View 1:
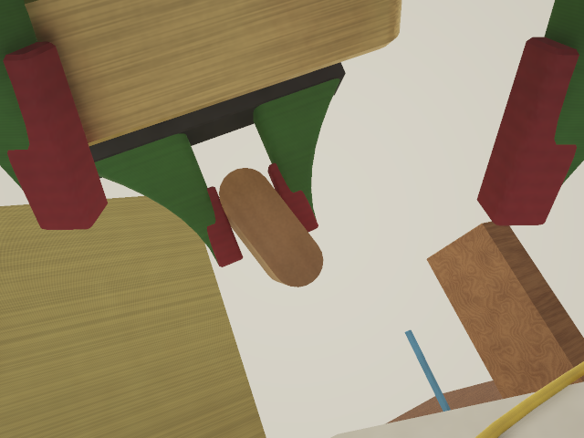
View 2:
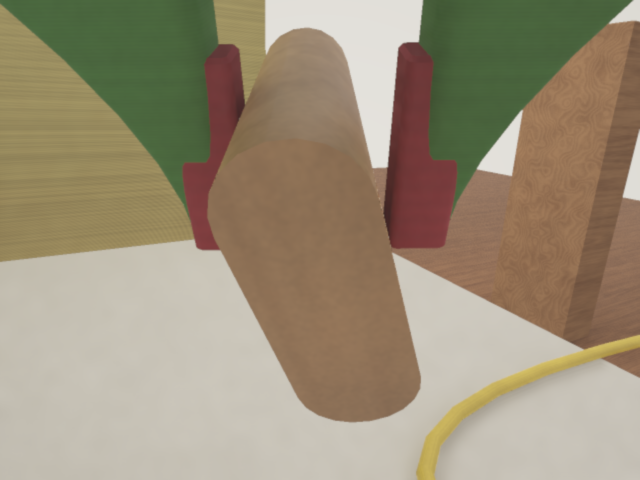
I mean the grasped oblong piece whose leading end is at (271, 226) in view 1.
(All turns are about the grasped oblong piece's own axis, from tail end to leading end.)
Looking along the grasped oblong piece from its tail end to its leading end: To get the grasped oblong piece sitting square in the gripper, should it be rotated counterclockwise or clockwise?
counterclockwise
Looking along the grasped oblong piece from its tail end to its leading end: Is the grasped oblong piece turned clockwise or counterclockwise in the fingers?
clockwise
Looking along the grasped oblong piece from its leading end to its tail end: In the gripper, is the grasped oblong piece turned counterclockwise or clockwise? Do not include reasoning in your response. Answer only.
counterclockwise
